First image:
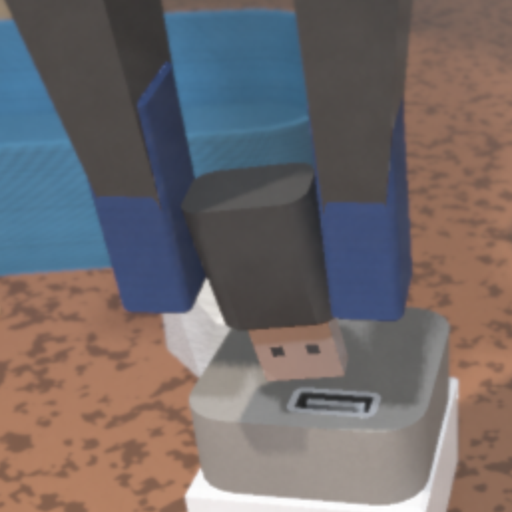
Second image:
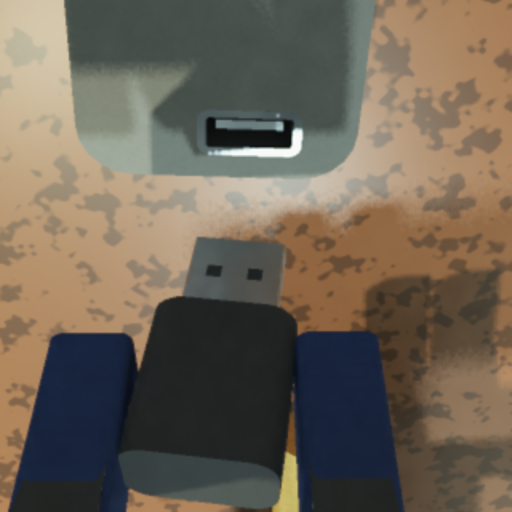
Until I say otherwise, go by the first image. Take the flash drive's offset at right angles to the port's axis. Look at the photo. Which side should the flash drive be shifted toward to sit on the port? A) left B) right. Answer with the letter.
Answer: B
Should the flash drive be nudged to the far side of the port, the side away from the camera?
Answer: Yes
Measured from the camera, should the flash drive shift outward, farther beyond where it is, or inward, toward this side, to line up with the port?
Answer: Outward
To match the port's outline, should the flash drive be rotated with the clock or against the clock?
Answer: with
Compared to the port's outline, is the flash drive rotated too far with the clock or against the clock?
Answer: against
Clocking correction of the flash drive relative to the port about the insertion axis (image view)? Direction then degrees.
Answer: CW 3 deg
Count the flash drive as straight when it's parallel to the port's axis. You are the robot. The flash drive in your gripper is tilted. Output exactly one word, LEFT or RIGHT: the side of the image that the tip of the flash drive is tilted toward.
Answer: RIGHT
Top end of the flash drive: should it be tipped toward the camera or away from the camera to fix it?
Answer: away
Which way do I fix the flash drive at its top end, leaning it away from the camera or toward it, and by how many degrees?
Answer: Away from the camera, 8°
